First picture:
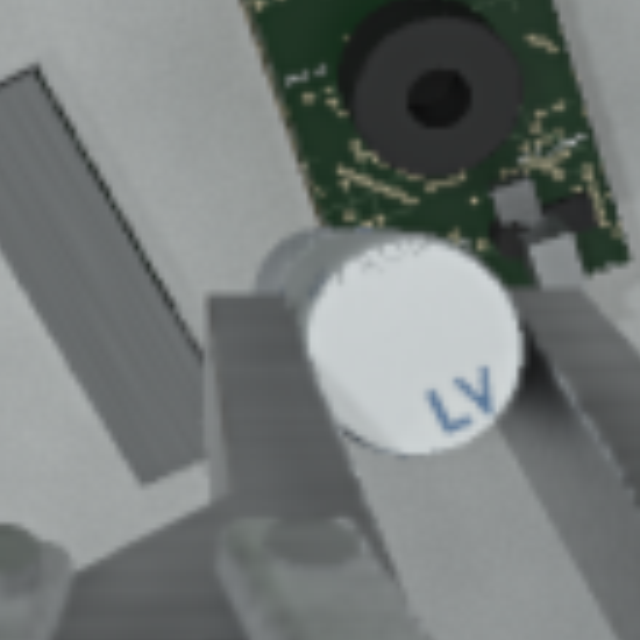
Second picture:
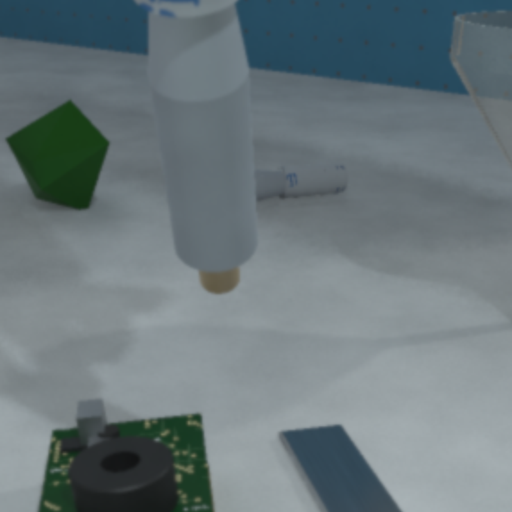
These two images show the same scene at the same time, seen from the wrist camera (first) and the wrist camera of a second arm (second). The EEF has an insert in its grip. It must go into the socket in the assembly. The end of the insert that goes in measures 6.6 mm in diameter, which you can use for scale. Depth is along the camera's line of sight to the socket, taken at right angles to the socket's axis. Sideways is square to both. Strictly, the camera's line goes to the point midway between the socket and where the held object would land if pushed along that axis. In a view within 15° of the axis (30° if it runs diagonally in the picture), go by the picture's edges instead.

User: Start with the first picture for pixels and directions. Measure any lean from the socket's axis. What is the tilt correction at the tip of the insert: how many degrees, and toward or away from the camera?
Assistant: 23° toward the camera
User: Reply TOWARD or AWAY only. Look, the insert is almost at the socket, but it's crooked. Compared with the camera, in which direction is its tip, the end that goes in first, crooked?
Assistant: AWAY
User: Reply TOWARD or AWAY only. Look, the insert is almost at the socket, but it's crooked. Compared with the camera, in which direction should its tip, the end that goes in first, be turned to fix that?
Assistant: TOWARD
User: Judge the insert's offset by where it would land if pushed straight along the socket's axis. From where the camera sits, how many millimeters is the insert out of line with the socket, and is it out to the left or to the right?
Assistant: 21 mm, to the left
